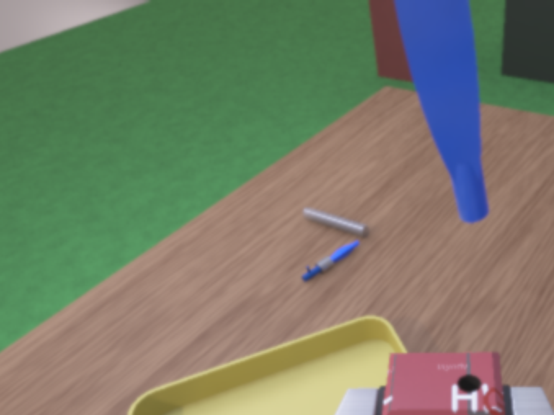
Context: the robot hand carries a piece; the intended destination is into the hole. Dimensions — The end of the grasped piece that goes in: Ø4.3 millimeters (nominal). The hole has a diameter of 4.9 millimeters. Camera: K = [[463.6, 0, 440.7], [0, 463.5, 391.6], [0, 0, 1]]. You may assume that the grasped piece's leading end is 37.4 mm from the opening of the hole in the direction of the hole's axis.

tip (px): [474, 214]
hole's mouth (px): [469, 383]
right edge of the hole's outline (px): [481, 383]
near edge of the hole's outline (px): [469, 392]
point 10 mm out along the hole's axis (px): [470, 348]
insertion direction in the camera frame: [0.03, 0.64, 0.77]
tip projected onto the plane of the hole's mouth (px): [470, 383]
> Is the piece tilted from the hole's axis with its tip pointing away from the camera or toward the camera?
away
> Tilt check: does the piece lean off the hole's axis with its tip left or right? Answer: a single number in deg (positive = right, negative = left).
11
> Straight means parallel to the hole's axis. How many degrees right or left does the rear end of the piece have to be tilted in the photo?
11° right.
